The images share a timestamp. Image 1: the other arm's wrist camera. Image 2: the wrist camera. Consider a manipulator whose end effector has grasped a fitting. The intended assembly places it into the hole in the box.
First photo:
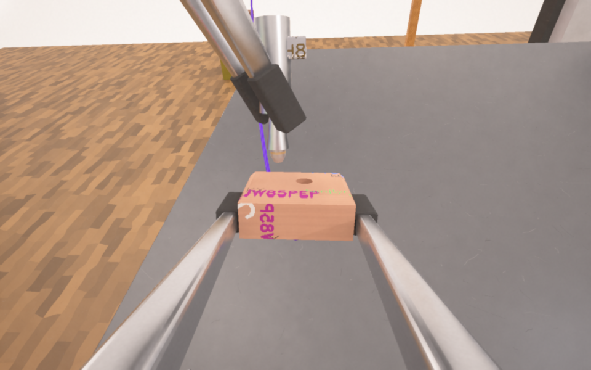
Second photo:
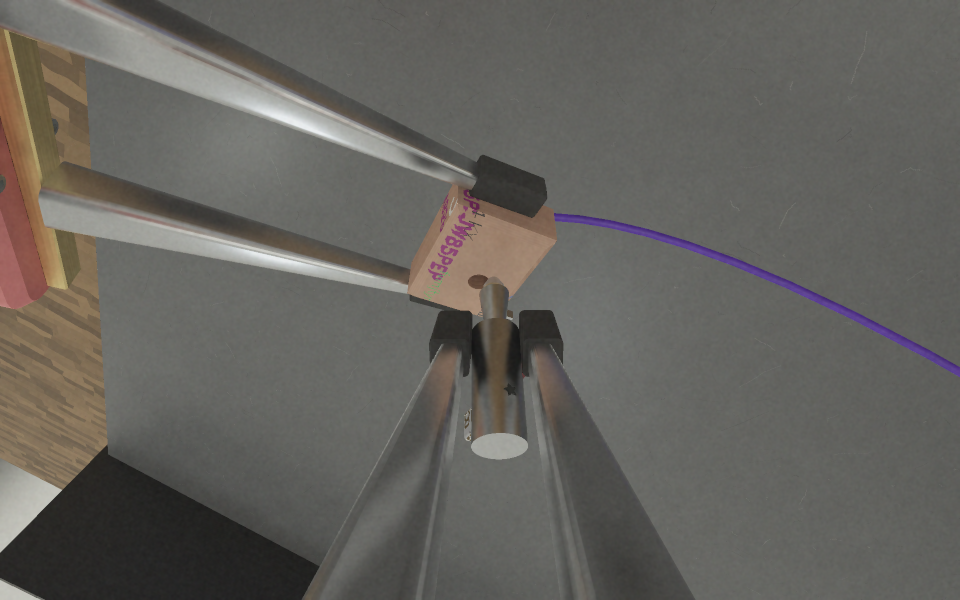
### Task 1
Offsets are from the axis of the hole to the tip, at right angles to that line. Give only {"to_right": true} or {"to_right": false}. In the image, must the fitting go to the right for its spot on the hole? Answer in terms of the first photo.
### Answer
{"to_right": true}
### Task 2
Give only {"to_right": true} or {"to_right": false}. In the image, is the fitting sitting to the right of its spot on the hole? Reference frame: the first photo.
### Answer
{"to_right": false}
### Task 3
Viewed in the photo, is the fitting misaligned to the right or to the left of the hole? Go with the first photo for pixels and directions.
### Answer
Left
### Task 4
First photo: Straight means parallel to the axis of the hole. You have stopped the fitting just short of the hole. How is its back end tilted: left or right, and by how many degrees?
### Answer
Left, 2°
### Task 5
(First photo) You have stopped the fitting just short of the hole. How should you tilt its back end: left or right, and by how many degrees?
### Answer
Right, 2°
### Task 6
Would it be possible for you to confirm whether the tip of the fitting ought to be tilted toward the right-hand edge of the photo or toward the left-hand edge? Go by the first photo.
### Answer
It ought to be tilted toward the left-hand edge.
